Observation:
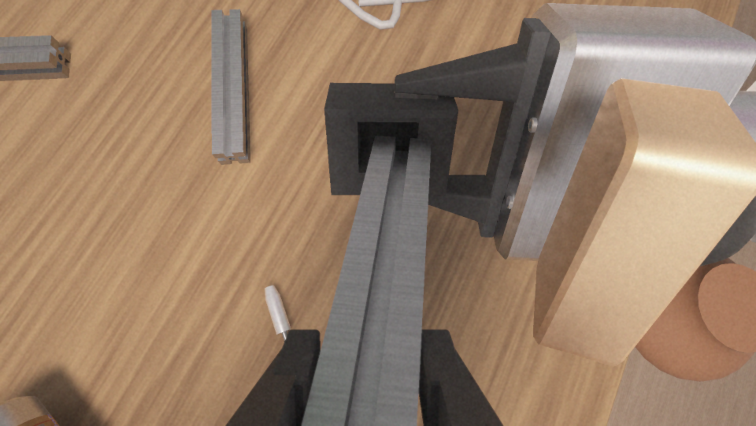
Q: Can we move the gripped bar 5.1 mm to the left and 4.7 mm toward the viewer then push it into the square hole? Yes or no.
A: No. Swing the gripped bar's back end 7° to the right, pivoting on its tip. Then make that move, and slide it straight in.
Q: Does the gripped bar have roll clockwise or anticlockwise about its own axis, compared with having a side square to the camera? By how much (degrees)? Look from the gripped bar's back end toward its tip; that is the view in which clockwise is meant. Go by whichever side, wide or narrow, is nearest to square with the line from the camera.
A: 5° anticlockwise
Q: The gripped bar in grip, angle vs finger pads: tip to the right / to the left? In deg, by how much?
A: 7° right
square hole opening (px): [387, 148]
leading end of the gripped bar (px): [402, 161]
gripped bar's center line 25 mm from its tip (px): [395, 203]
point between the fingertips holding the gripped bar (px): [369, 356]
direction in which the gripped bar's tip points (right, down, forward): [0.13, -0.65, 0.75]
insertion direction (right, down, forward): [0.00, -0.65, 0.76]
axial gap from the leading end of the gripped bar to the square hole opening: 1.5 mm
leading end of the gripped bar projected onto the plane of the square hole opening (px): [401, 158]
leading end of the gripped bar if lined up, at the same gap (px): [387, 151]
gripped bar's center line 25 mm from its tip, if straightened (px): [405, 203]
